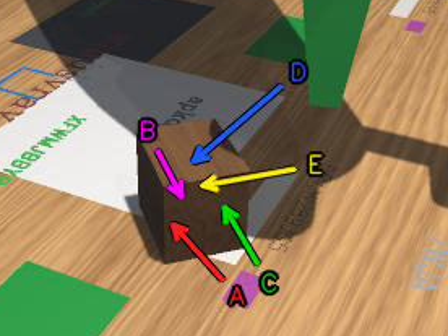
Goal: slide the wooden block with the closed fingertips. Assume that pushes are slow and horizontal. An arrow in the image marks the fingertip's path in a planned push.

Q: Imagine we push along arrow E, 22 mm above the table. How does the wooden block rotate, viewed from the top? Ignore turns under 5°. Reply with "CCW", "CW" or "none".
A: CW
